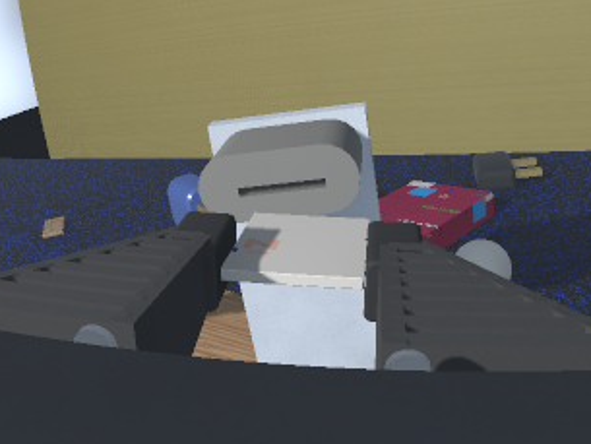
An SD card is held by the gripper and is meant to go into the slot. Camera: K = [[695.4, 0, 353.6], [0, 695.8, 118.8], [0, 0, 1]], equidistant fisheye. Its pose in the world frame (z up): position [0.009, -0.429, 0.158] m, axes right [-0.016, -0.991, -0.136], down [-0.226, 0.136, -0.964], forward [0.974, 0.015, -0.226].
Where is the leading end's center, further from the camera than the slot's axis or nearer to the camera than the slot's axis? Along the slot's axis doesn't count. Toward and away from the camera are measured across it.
Nearer
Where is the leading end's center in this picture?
[311, 220]
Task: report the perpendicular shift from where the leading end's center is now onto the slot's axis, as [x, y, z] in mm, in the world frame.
[0.7, 13.3, -6.4]
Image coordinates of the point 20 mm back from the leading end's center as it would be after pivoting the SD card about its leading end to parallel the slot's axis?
[300, 260]
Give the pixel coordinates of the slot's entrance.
[281, 187]
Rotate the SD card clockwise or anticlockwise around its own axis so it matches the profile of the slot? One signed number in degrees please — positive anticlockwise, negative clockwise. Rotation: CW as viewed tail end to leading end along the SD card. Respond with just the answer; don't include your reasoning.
10
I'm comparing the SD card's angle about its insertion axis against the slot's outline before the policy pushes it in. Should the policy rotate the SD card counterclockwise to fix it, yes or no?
Yes.
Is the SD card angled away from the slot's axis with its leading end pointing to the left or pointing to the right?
Right
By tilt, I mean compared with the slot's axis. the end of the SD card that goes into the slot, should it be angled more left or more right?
left
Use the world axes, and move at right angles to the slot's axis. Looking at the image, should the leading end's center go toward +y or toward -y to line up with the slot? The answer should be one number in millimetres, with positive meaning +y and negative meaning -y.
13.3
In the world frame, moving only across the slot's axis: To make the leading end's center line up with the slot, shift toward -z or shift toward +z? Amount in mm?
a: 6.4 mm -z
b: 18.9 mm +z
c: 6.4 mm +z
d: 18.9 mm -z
a
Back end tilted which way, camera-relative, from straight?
Toward the camera.
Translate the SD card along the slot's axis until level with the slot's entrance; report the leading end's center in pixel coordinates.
[326, 159]
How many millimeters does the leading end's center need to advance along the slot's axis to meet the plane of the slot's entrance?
43.5 mm
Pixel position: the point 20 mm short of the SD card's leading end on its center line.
[299, 254]
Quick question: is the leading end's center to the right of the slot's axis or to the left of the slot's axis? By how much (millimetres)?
9.0 mm right
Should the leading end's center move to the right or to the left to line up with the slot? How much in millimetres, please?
9.0 mm left
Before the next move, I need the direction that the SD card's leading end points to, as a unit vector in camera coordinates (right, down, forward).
[0.04, -0.17, 0.98]
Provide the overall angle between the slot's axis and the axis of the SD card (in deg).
4
